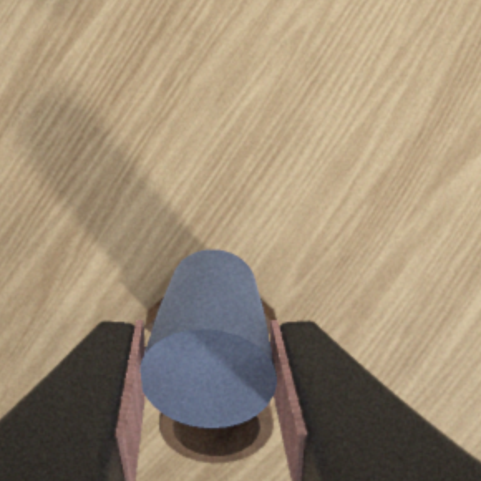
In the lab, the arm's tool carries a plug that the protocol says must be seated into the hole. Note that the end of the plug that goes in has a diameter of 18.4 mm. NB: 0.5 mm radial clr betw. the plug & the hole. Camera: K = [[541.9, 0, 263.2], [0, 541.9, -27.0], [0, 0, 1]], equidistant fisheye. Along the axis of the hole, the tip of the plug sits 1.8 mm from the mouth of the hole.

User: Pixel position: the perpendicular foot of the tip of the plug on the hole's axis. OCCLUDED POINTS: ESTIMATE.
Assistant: (216, 433)

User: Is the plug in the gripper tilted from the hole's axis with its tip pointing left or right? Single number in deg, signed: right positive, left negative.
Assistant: 3

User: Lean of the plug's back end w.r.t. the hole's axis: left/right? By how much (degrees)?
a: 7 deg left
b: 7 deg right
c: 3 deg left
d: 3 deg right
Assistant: c

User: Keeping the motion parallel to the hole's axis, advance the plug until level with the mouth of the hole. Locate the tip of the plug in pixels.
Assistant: (213, 281)

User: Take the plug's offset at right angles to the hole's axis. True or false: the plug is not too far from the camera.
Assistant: True

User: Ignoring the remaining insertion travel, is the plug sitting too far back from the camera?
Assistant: No.

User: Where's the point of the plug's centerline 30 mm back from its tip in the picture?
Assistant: (207, 377)

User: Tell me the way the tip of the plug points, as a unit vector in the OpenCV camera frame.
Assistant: [-0.05, 0.08, 1.00]

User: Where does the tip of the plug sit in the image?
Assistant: (213, 285)

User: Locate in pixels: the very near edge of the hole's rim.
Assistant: (214, 397)

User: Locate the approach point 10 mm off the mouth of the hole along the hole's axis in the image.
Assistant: (218, 456)

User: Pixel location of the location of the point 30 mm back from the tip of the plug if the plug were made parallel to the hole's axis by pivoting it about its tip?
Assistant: (219, 372)

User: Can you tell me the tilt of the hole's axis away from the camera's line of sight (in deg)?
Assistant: 42 deg

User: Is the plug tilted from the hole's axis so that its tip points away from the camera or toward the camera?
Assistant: Toward

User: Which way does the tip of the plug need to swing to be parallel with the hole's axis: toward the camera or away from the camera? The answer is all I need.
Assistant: Away
